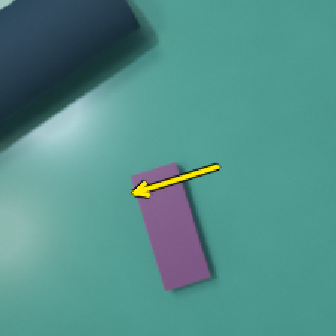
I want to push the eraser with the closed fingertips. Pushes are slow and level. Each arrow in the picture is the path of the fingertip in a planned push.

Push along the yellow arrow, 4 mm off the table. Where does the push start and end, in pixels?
From (217, 167) to (134, 193)

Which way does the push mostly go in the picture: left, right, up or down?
left

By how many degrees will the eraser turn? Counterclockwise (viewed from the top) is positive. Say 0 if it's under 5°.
50
